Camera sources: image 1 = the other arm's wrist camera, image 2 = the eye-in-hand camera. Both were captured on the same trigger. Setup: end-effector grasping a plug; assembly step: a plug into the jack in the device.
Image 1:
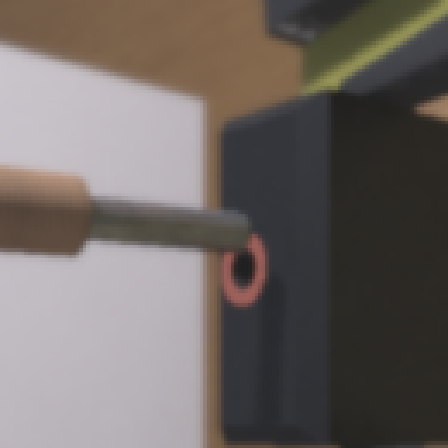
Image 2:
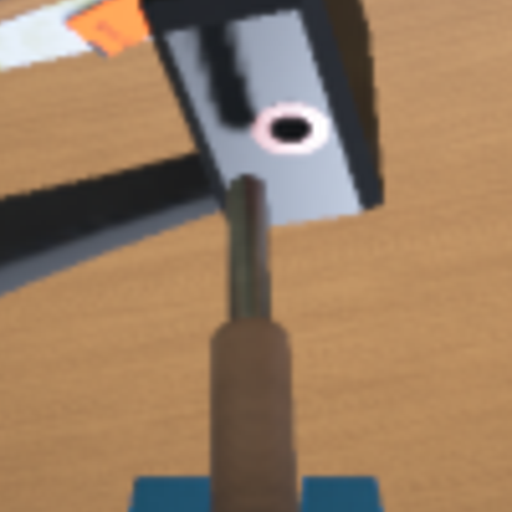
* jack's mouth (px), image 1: (243, 269)
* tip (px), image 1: (243, 234)
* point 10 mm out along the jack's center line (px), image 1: (160, 259)
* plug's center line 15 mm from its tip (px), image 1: (104, 219)
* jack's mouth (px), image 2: (290, 129)
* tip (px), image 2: (246, 183)
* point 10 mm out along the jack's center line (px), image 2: (292, 211)
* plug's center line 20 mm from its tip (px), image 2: (251, 361)
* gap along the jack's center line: 0.0038 m
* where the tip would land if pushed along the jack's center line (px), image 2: (247, 153)
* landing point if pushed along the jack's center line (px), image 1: (274, 238)
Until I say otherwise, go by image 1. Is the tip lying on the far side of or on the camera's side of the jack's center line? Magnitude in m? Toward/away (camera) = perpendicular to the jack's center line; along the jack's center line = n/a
0.0046 m to the camera's side
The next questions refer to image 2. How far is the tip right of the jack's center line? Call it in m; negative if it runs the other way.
-0.0044
